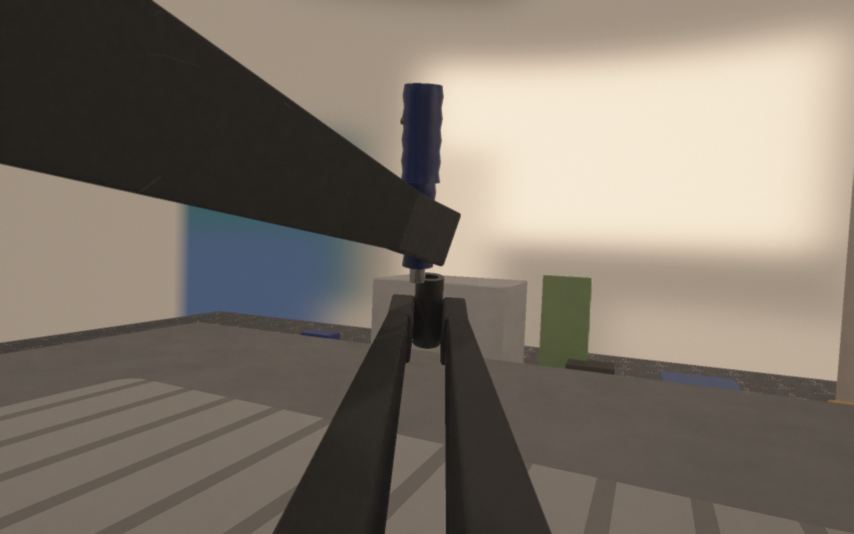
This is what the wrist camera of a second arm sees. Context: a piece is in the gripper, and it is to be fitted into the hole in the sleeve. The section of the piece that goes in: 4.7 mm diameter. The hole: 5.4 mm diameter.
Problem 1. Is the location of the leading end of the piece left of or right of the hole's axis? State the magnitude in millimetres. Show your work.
Tip at [417, 281], hole at [430, 276]
Gap along the axis ≈ 2.0 mm
Pushed straight in, it lands at [416, 287]
Its miss has a component of 12.6 px left
Scale that way ≈ 3.12 px/mm
Offset = 12.6 / 3.12 = 4.0 mm
Answer: Left, 4.0 mm
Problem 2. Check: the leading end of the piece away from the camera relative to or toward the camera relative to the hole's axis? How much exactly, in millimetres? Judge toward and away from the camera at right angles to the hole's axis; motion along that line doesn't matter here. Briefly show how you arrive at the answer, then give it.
Tip at [417, 281], hole at [430, 276]
Gap along the axis ≈ 2.0 mm
Pushed straight in, it lands at [416, 287]
Its miss has a component of 11.8 px toward the camera
Scale that way ≈ 0.92 px/mm
Offset = 11.8 / 0.92 = 12.8 mm
Answer: Toward, 12.8 mm
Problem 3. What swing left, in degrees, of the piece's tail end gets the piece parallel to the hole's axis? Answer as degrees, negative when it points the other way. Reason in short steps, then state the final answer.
Tip at [417, 281]
50 mm back along its center line: [422, 111]
If it were straight, that would be at [425, 111]
The difference has a component of 3.0 px left
At about 3.55 px/mm, that's 3.0 / 3.55 = 0.8 mm
Its tail end leans asin(0.8 / 50) = 1° that way, so its tip points right
Answer: -1
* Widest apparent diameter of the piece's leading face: 15 px
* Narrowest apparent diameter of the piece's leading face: 4 px
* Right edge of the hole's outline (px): [438, 276]
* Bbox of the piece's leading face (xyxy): [409, 279, 424, 283]
